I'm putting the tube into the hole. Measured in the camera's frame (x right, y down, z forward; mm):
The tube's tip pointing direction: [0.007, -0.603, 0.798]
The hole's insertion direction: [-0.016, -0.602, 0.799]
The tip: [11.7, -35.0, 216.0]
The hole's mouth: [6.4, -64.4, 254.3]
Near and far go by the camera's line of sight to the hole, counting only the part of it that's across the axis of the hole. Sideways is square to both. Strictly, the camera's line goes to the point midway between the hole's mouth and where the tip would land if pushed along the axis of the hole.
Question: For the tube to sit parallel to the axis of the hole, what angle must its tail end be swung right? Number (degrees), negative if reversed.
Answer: +1.3

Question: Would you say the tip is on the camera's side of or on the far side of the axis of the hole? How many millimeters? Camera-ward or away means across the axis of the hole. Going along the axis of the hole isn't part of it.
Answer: 1 mm to the far side

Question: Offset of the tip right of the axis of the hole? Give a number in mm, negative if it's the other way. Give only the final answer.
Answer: +4
